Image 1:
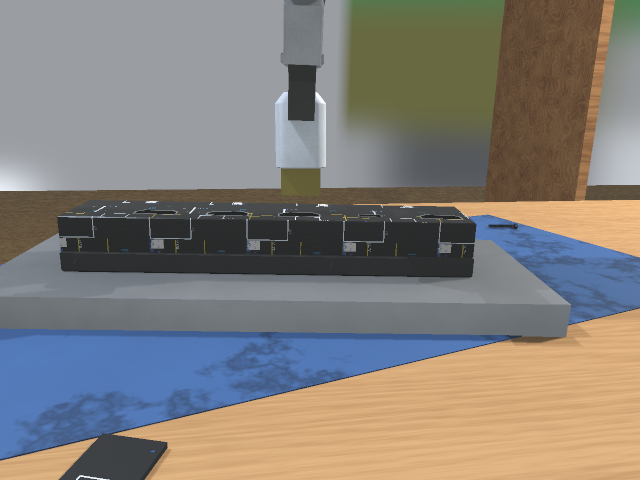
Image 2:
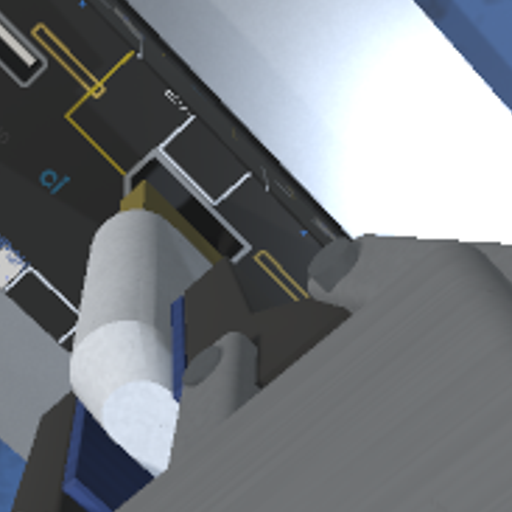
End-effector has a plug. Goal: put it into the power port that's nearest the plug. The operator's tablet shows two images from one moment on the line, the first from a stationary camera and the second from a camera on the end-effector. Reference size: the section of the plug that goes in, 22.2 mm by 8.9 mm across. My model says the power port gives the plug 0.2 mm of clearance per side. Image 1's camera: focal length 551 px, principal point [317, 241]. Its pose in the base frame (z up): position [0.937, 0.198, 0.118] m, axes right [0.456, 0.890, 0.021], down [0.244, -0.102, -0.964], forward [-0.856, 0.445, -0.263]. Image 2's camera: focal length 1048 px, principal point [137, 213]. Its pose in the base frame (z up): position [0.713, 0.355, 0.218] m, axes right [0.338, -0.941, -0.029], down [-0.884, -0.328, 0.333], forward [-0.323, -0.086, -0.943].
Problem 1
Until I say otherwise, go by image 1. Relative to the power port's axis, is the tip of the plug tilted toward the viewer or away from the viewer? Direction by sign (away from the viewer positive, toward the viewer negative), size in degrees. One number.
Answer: -1.3

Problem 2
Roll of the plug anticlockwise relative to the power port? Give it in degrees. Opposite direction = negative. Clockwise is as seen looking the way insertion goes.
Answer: 0.0

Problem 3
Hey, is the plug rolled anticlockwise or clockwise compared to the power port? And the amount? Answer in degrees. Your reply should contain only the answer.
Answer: 0.0 degrees

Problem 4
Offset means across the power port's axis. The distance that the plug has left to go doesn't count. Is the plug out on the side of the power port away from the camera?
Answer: Yes

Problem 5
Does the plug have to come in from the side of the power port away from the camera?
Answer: Yes
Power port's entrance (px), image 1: [299, 214]
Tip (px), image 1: [301, 194]
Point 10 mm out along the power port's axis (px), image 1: [299, 197]
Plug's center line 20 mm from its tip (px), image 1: [300, 159]
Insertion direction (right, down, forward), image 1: [-0.02, 0.96, 0.26]
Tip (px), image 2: [173, 244]
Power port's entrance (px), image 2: [180, 219]
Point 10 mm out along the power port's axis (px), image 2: [181, 241]
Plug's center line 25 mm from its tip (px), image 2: [173, 314]
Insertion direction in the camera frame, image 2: [0.03, -0.33, 0.94]
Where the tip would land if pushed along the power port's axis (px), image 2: [172, 219]
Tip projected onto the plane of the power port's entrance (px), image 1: [300, 214]

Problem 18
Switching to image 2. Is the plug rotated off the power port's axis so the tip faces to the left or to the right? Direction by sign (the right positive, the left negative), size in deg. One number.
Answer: 0.2

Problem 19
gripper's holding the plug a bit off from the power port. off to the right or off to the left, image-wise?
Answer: to the left

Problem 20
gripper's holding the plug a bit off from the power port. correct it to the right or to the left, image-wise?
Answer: to the right
